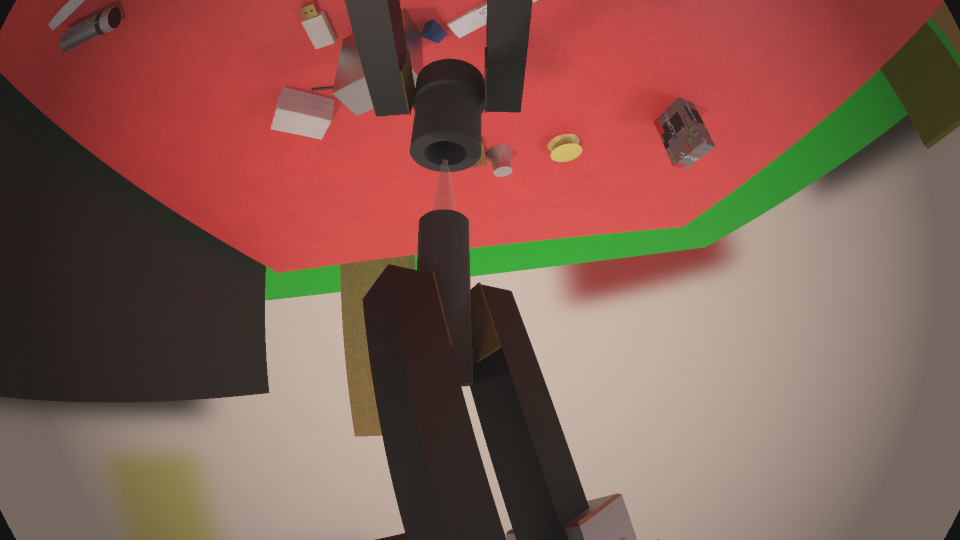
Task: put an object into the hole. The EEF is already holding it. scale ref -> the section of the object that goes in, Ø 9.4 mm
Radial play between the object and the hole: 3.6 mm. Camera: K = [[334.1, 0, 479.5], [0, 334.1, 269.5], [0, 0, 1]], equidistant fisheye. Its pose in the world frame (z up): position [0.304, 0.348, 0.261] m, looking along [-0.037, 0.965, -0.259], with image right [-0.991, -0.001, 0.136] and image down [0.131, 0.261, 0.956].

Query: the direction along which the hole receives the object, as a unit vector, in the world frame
[-0.14, 0.01, -0.99]

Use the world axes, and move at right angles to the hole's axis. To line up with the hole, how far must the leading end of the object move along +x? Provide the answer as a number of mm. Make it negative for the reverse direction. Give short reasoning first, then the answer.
Move right ≈ 0.0 mm, along [-0.98, 0.12, 0.14]
Move farther from the camera ≈ 4.6 mm, along [0.12, 0.99, -0.01]
x: 0.0 × -0.98 + 4.6 × 0.12 = 0.6 mm
Answer: +0.6

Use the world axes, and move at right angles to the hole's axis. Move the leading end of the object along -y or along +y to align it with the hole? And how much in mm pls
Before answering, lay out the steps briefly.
Move right ≈ 0.0 mm, along [-0.98, 0.12, 0.14]
Move farther from the camera ≈ 4.6 mm, along [0.12, 0.99, -0.01]
y: 0.0 × 0.12 + 4.6 × 0.99 = 4.6 mm
Answer: 4.6 mm +y

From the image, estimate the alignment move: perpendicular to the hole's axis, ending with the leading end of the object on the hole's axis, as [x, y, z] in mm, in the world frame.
[0.6, 4.6, 0.0]

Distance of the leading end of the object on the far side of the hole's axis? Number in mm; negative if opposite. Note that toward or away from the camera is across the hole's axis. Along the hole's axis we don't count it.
-4.6

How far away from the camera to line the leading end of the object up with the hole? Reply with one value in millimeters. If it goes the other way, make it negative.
+4.6

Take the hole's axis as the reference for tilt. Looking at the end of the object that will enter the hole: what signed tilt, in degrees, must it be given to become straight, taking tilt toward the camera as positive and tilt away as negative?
3°

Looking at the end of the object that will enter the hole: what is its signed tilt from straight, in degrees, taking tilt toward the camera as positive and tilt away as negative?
-3°

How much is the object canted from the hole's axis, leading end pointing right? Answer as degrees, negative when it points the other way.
-2

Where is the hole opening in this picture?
[445, 153]

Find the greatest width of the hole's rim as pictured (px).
43

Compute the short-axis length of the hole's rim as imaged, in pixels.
24

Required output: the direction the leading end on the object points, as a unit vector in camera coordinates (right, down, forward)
[-0.03, -0.95, 0.31]

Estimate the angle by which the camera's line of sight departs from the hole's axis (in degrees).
55

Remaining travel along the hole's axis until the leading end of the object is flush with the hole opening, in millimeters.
6.5 mm

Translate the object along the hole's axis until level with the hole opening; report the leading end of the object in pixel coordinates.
[445, 146]
